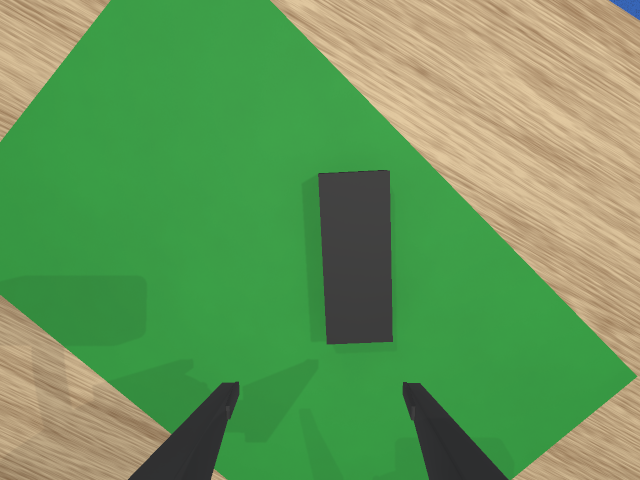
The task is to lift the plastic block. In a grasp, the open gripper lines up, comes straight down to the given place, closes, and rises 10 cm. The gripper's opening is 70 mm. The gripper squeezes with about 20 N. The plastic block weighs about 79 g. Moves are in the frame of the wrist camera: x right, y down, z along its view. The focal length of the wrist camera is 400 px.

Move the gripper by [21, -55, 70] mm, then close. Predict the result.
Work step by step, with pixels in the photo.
Open fingertips: [297, 253] and [413, 253]
Their height above the table: 12 mm
Way in: clear.
The fingers overlap it by 9 mm from their tips.
Width at the pads: 39 mm
Once gripped, the pads press on it head-on.
Weight: about 79 g
Center of mass: [355, 257], 3 mm horizontally from the middle of where it's gripped
The pads can hold that.
Answer: It's held firmly, and lifts cleanly.

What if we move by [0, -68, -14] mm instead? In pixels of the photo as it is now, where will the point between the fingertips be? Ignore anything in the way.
[320, 229]

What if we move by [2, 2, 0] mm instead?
[326, 392]

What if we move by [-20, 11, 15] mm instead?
[277, 400]

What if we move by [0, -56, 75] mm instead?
[320, 251]

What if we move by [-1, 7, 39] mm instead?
[318, 374]

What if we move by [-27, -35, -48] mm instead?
[232, 331]

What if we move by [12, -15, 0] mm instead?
[347, 353]
